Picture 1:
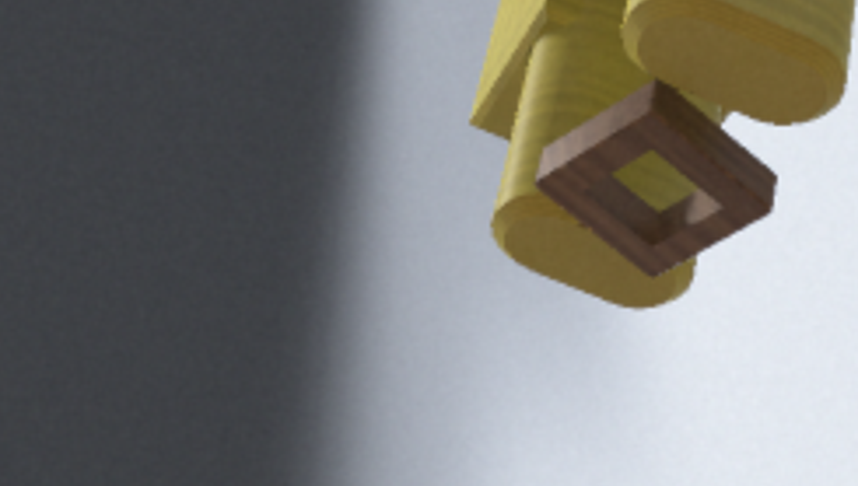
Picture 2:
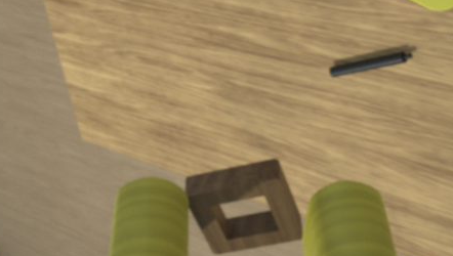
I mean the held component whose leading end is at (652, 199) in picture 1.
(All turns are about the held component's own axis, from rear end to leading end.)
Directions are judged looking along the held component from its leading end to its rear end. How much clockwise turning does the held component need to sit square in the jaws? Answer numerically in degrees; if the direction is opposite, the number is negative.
-19.9
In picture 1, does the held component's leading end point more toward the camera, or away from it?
toward
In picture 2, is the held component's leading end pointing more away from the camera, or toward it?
away
